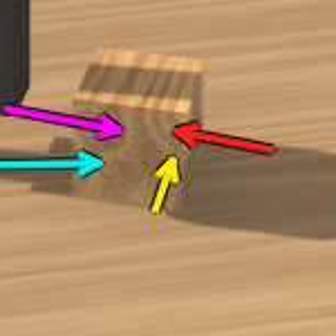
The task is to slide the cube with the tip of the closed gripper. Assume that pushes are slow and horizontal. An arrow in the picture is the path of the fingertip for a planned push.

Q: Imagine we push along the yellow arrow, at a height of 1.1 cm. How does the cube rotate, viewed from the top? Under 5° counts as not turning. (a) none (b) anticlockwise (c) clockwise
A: b
